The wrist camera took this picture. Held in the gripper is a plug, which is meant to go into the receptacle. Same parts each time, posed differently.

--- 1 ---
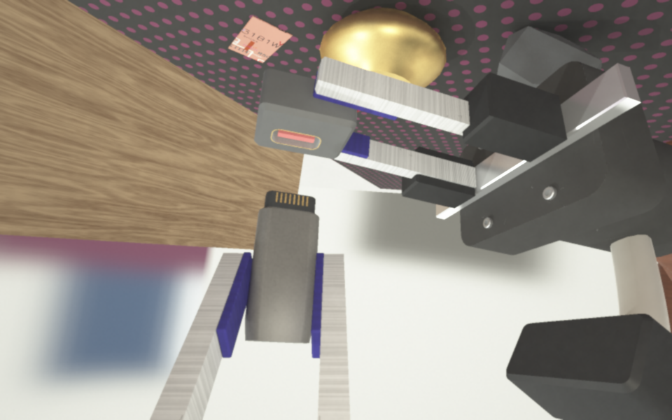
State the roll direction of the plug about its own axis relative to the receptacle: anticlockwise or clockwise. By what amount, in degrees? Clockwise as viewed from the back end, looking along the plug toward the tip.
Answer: 0°
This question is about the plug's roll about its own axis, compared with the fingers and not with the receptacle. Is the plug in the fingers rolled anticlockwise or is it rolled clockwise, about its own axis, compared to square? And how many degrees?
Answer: clockwise, 16°
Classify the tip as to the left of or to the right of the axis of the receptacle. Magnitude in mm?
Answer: right, 0.1 mm

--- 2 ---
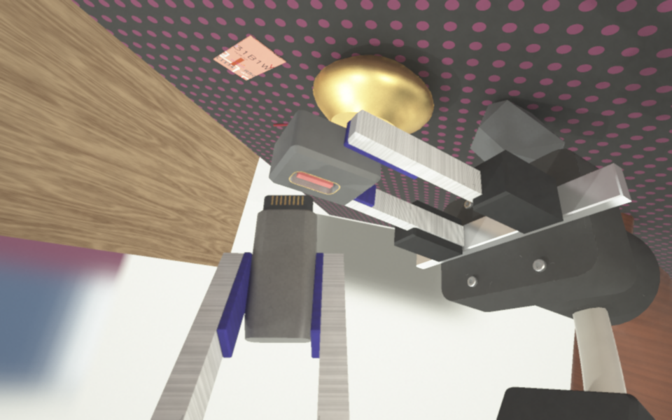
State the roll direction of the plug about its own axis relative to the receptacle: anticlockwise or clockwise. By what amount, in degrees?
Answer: anticlockwise, 28°
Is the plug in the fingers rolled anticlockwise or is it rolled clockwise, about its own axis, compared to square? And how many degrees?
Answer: 0°
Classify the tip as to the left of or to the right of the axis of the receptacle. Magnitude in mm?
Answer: left, 8.1 mm
